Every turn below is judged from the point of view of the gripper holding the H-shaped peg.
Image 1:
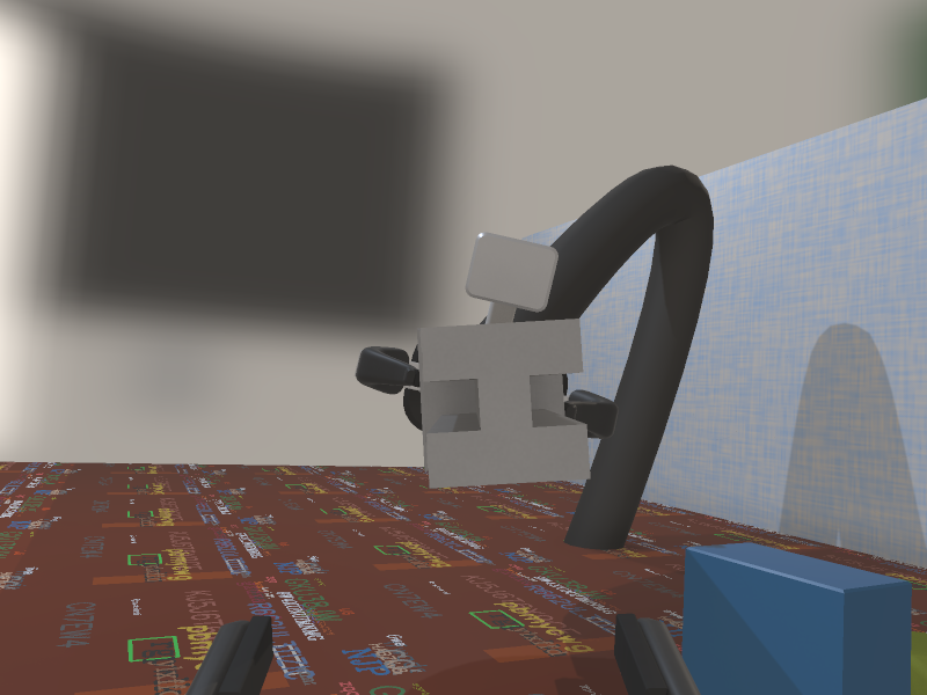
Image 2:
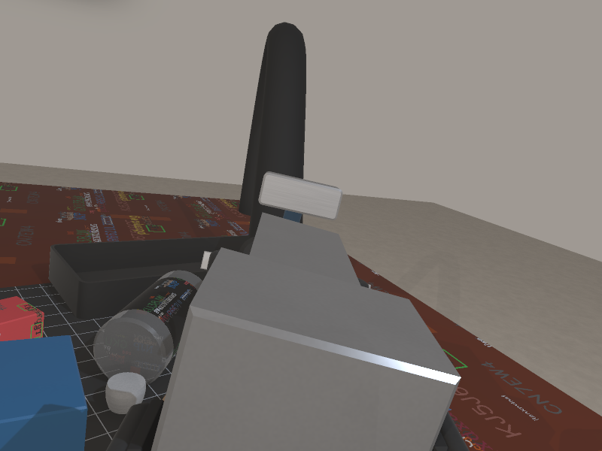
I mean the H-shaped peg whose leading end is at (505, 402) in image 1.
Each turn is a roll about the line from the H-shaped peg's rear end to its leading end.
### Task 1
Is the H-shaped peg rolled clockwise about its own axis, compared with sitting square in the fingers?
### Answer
yes
